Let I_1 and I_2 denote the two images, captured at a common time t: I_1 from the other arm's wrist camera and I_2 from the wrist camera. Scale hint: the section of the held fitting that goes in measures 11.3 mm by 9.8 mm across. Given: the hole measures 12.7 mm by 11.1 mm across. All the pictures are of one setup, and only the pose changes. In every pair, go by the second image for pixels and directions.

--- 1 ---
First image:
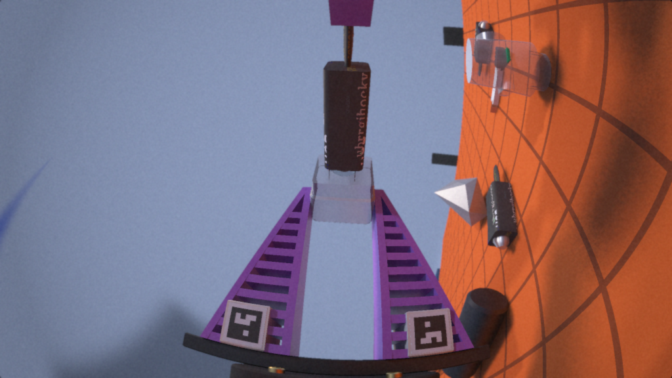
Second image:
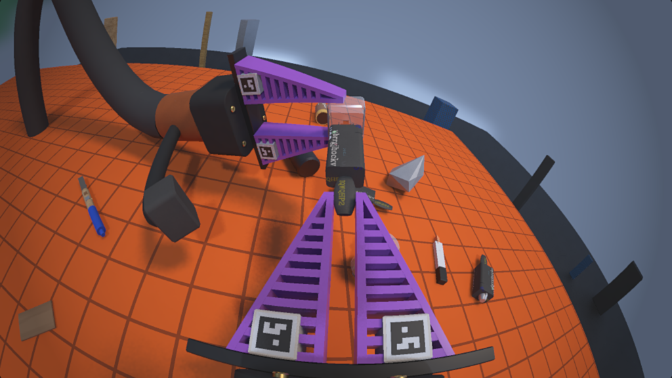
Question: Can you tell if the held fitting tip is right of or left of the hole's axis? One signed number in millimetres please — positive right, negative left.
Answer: 0.0
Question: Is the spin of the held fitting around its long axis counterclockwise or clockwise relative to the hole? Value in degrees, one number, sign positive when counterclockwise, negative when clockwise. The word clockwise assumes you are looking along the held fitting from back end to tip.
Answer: 0
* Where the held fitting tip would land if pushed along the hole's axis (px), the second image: (345, 129)
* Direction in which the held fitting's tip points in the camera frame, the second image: [0.04, -0.74, 0.67]

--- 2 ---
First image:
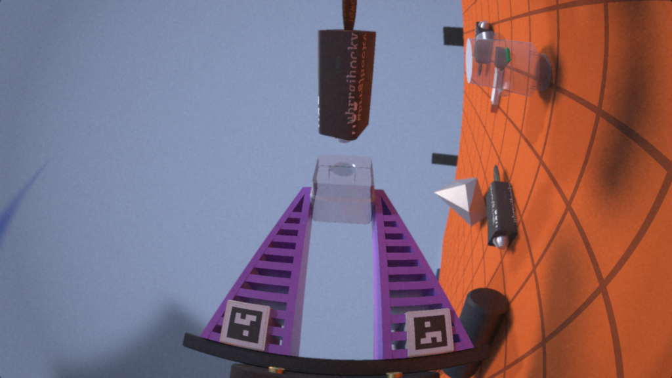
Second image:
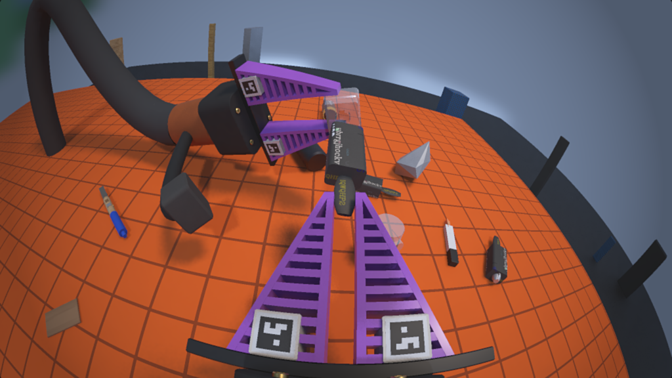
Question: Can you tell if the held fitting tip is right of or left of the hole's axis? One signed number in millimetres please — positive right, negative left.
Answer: 2.4
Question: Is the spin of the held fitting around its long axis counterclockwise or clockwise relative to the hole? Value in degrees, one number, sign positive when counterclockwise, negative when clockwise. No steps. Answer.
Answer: -20
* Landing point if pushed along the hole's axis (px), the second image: (345, 118)
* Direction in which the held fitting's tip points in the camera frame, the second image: [0.04, -0.75, 0.66]

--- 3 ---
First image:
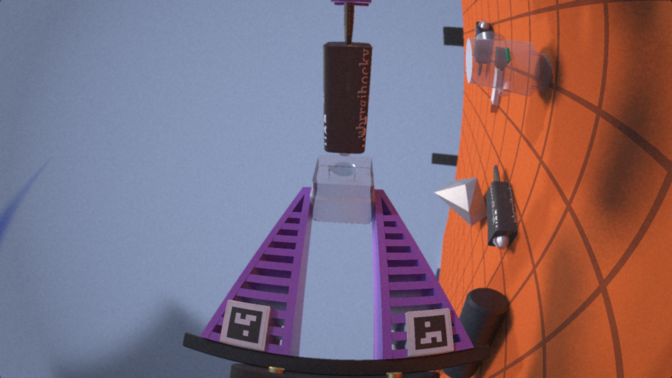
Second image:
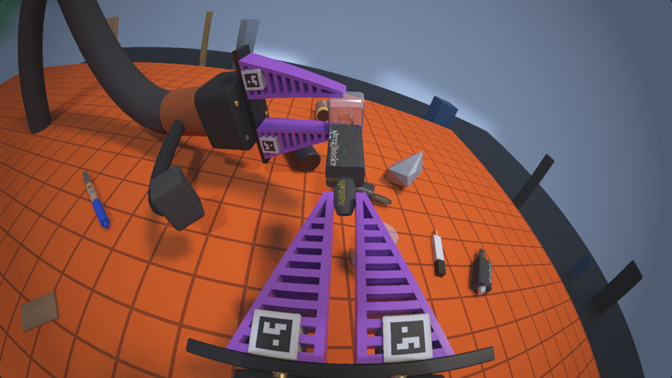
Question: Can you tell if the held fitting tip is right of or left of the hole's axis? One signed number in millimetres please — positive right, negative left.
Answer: 0.0
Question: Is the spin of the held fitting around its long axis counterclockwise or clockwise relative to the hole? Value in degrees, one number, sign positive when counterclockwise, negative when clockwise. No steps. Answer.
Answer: 0
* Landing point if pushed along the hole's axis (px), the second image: (345, 123)
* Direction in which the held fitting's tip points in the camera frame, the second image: [0.04, -0.74, 0.67]

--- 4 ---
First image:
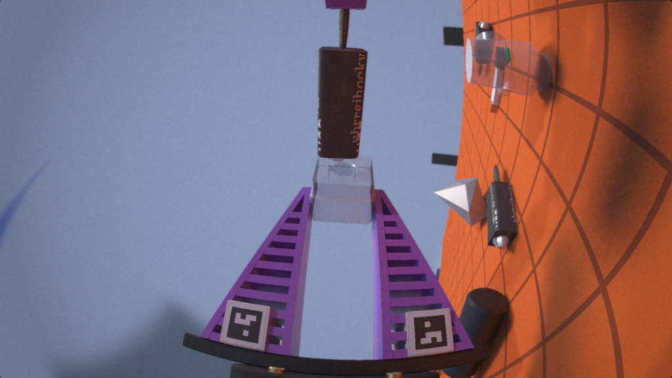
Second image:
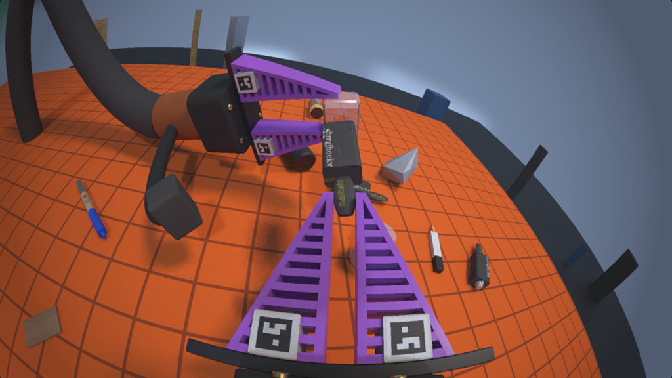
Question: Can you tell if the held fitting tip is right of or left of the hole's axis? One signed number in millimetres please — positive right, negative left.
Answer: -2.0
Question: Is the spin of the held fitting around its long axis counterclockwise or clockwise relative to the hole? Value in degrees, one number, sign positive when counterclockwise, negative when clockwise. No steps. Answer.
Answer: 4
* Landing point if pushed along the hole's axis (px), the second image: (338, 120)
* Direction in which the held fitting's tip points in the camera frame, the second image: [-0.04, -0.77, 0.63]

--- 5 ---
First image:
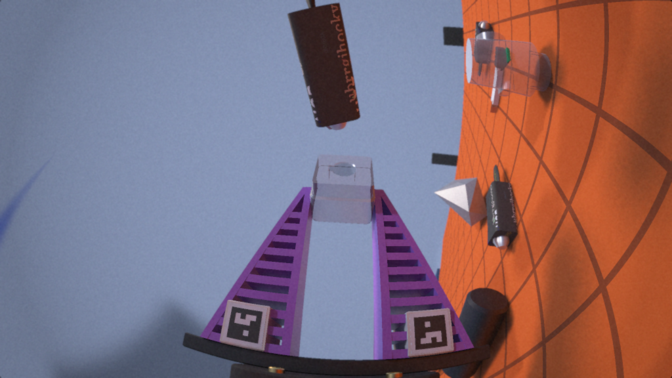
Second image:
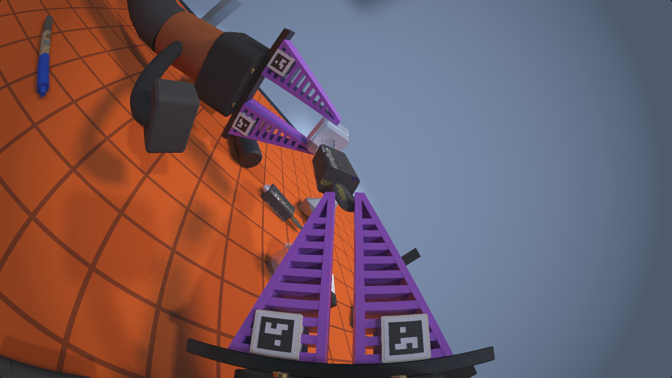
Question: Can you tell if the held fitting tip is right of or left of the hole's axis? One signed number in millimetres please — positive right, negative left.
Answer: -0.5
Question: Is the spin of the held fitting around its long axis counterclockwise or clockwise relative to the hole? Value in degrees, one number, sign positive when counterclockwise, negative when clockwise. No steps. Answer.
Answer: 11
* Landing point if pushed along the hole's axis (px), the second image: (327, 141)
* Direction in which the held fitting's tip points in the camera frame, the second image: [-0.16, -0.47, 0.87]

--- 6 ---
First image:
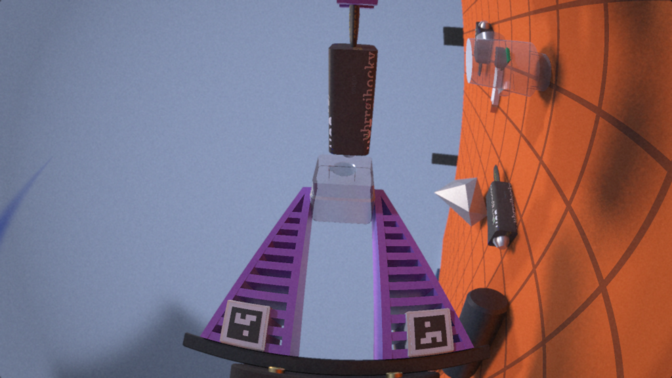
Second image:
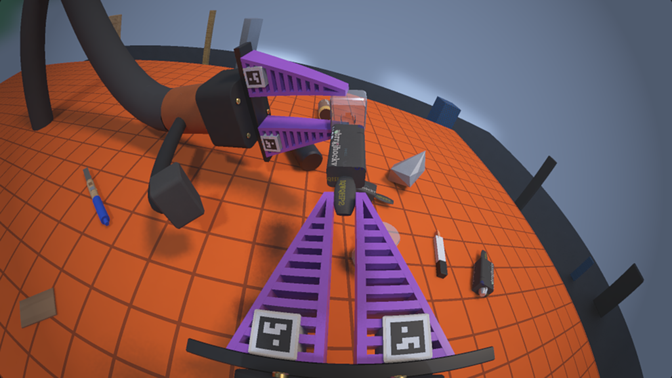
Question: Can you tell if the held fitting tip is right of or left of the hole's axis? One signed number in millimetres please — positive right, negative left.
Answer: 0.3
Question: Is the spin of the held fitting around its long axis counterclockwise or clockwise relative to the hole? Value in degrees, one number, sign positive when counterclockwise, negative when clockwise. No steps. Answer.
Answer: 0
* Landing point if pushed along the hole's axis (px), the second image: (348, 123)
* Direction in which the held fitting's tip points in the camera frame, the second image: [0.07, -0.74, 0.67]
